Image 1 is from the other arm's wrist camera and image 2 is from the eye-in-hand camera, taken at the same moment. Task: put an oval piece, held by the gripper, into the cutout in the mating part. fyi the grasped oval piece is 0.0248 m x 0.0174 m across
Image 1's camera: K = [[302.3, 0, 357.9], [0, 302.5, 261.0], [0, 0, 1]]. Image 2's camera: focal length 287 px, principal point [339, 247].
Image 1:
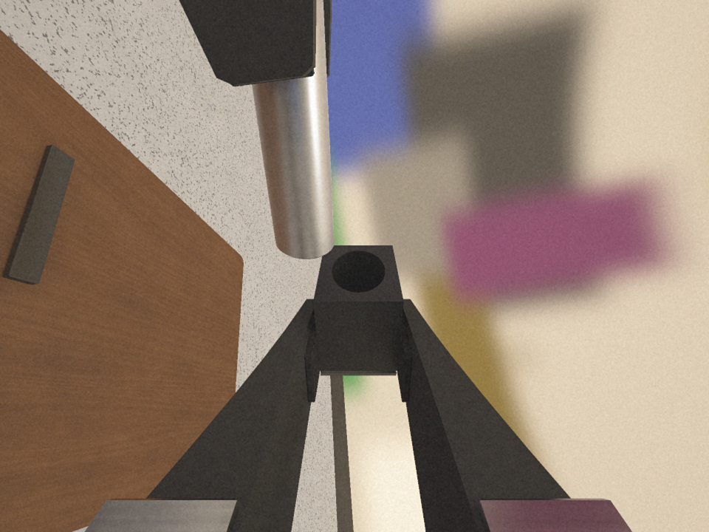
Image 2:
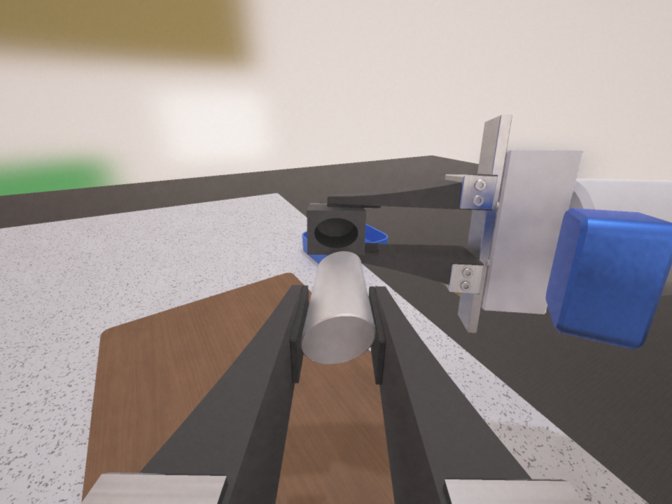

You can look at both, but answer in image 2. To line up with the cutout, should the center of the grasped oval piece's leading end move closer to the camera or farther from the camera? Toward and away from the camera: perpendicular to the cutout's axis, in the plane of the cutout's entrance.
Closer

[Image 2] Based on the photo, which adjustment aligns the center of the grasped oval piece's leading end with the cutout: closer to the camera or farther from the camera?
Closer

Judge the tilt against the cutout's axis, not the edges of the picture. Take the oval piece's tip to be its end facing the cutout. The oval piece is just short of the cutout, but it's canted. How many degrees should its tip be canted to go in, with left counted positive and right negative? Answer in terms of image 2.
+3°

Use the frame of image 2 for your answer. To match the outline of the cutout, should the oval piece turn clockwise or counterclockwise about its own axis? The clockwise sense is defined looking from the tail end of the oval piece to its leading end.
Clockwise

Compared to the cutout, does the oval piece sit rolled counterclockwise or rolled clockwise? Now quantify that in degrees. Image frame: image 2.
21° counterclockwise

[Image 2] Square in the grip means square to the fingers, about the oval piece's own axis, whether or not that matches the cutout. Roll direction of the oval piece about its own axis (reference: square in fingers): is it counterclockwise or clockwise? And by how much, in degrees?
21° counterclockwise
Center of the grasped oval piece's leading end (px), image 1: [304, 241]
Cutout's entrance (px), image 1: [358, 269]
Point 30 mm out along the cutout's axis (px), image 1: [358, 179]
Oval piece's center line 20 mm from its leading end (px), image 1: [298, 175]
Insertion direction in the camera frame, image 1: [0.00, 0.85, 0.52]
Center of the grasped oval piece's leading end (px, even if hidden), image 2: [339, 267]
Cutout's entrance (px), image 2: [336, 233]
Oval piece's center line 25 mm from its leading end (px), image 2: [338, 285]
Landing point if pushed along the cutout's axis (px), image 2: [338, 260]
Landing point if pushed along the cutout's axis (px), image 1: [308, 271]

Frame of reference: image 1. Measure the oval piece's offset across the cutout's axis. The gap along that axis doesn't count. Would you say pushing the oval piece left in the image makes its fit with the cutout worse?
Yes

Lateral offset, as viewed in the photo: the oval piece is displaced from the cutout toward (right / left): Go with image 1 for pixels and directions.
Left
